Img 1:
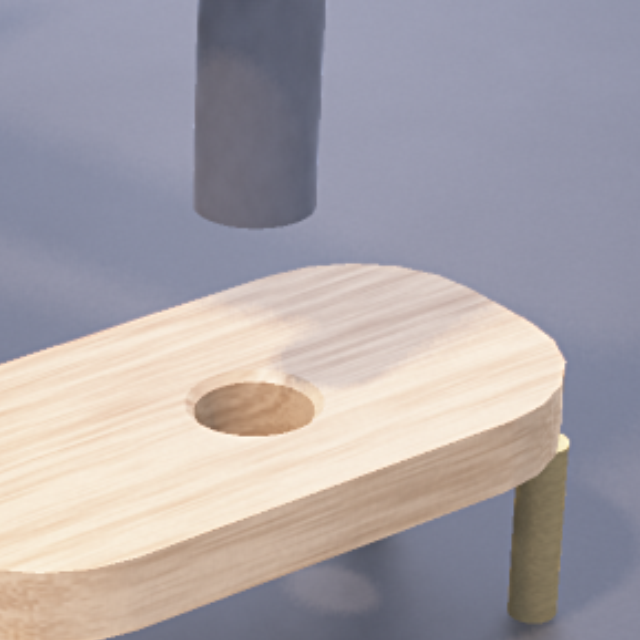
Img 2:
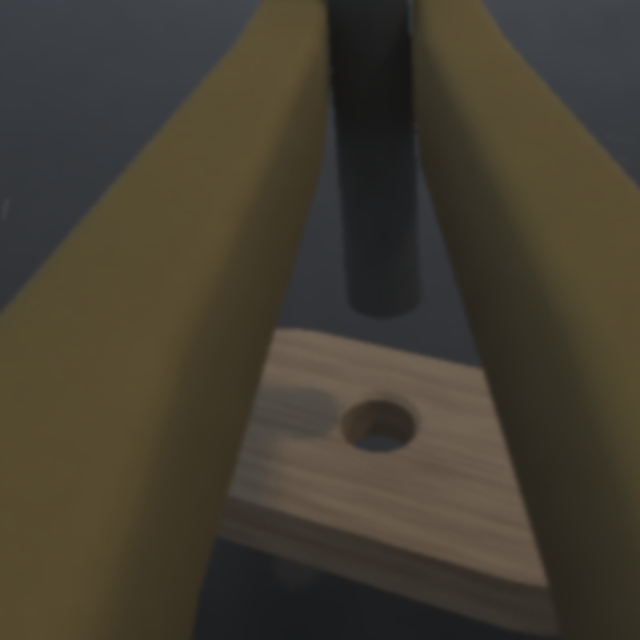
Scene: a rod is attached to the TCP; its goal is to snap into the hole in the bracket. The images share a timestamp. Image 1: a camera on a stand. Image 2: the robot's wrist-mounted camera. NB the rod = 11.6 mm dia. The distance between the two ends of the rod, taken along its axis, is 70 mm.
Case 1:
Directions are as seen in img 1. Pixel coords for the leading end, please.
(254, 204)
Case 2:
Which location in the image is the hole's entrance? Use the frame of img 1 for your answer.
(254, 402)
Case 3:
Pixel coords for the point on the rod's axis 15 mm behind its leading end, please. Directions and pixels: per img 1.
(259, 51)
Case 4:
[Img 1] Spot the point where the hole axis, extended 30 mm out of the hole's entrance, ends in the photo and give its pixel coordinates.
(257, 118)
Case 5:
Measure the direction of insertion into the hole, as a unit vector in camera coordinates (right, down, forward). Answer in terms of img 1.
[0.07, 0.83, 0.55]
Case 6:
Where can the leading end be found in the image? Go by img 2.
(384, 295)
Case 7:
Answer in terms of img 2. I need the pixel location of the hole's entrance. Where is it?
(378, 420)
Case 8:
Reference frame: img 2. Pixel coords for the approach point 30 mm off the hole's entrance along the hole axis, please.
(377, 248)
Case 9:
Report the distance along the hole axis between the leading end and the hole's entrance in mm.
22 mm
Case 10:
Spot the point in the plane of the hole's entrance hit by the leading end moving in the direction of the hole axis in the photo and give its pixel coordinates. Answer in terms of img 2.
(384, 418)
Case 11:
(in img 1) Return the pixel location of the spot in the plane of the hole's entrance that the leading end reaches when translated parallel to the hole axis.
(252, 407)
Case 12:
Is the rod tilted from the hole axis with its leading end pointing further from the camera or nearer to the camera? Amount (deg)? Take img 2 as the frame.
0°
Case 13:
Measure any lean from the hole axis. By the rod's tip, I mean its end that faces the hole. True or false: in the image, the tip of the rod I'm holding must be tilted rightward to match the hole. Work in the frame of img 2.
False
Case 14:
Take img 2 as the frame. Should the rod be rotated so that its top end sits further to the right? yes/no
yes
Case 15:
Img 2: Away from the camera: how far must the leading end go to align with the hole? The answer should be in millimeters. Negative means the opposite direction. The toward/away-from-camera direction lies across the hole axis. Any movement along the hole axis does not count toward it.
0
